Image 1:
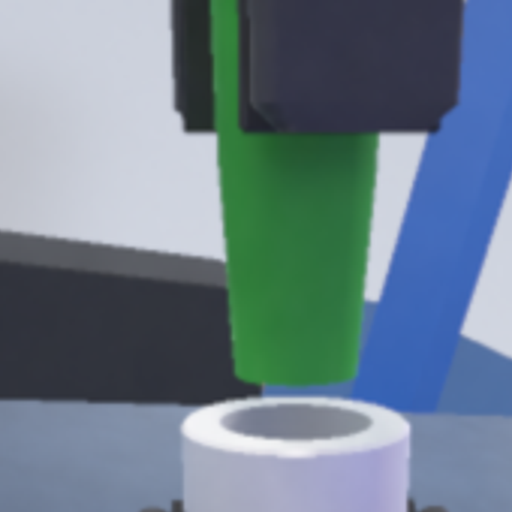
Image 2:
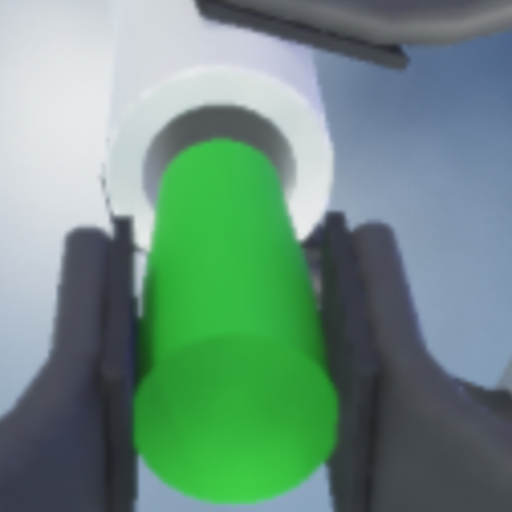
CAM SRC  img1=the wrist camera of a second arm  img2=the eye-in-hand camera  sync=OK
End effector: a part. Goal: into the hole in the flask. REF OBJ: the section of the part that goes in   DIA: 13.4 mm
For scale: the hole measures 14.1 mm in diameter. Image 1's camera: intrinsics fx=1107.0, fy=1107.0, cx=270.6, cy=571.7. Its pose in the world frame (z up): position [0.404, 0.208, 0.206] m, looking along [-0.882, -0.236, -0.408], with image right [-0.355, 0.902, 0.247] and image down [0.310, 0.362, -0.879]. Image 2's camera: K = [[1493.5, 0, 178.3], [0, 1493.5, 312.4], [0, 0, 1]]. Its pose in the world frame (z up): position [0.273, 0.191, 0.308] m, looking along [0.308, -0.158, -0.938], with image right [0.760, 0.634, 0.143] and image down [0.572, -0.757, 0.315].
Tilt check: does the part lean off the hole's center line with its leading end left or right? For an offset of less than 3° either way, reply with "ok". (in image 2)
ok

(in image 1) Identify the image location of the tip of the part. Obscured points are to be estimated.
[296, 373]

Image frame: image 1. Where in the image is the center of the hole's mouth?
[295, 421]

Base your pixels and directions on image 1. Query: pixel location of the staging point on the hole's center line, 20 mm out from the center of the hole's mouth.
[297, 189]

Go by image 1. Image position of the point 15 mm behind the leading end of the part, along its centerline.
[297, 197]

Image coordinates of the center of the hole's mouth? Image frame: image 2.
[219, 175]

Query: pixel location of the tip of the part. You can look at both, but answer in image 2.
[220, 196]

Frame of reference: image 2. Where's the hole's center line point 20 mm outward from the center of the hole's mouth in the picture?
[226, 286]

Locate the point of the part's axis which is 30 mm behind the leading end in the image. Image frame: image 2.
[232, 387]

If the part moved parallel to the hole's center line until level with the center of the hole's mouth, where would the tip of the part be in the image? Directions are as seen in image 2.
[219, 175]

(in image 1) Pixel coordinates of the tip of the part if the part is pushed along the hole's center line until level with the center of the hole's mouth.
[295, 421]
